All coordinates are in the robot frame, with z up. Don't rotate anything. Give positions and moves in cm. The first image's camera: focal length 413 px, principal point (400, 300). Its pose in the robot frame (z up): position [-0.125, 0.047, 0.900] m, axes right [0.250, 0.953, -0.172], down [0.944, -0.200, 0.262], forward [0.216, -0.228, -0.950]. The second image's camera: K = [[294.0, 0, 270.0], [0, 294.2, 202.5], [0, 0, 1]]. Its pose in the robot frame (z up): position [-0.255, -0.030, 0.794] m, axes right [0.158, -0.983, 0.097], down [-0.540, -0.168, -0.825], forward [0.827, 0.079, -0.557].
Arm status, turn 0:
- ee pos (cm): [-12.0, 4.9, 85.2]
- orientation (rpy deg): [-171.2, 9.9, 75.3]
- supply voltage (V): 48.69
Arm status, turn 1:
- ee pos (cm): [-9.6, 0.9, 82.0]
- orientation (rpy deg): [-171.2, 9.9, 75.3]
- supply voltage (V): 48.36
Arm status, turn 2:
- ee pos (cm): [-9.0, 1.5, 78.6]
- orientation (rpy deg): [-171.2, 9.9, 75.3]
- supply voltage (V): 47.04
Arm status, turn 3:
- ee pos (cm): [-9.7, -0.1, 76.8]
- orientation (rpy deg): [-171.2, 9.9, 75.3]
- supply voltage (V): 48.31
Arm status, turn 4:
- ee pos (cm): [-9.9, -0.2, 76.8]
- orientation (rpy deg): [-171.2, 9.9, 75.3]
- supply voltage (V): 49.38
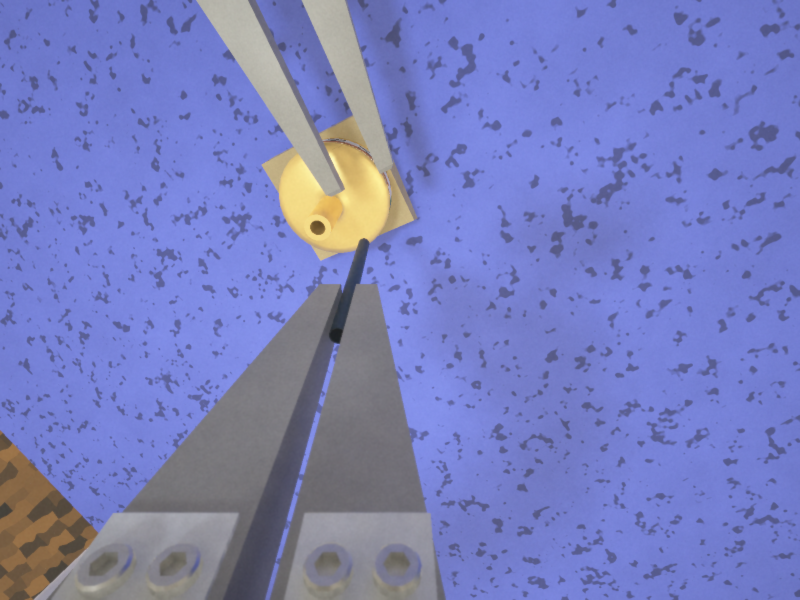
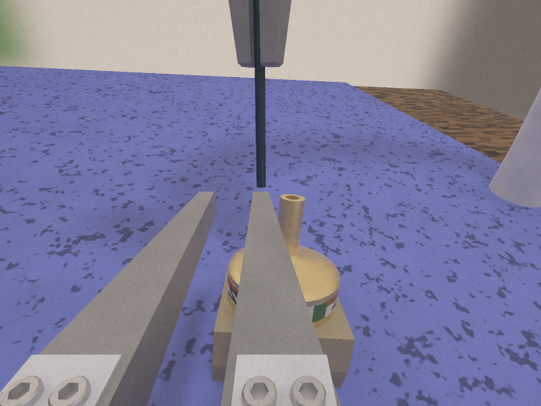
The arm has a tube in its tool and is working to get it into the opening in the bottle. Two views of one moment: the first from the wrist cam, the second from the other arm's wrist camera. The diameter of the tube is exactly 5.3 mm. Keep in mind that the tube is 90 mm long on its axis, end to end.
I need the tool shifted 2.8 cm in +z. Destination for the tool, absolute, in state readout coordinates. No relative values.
[-9.9, -0.2, 79.6]
